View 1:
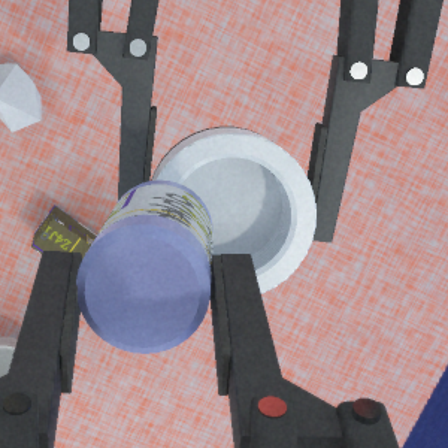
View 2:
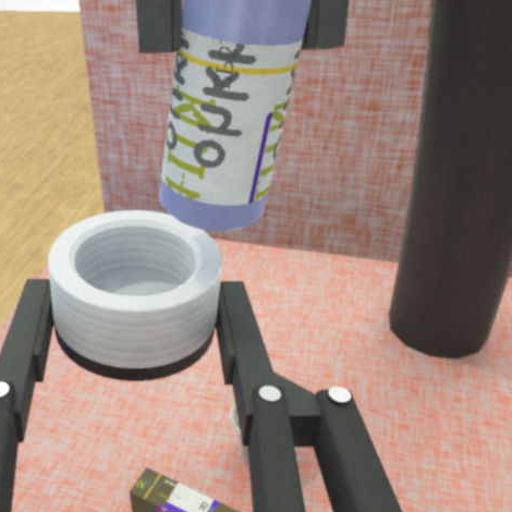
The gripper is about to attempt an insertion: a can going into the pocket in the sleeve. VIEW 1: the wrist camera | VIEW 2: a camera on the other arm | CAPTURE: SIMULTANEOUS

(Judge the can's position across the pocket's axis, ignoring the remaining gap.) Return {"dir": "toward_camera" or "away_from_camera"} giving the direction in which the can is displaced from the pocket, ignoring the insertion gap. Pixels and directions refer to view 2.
{"dir": "away_from_camera"}
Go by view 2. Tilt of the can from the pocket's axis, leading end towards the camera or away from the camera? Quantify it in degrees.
2° towards
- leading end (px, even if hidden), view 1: (161, 230)
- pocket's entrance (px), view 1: (231, 218)
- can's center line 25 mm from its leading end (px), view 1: (153, 254)
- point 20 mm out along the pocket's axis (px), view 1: (239, 233)
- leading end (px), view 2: (209, 209)
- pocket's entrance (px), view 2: (135, 254)
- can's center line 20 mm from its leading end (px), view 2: (222, 134)
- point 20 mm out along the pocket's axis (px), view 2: (136, 187)
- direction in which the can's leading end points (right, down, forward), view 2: [-0.08, 0.82, 0.57]
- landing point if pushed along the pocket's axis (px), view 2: (206, 249)
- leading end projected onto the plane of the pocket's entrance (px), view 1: (160, 221)
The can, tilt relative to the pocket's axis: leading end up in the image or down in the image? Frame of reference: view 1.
up
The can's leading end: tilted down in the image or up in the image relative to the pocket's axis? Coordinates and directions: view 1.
up
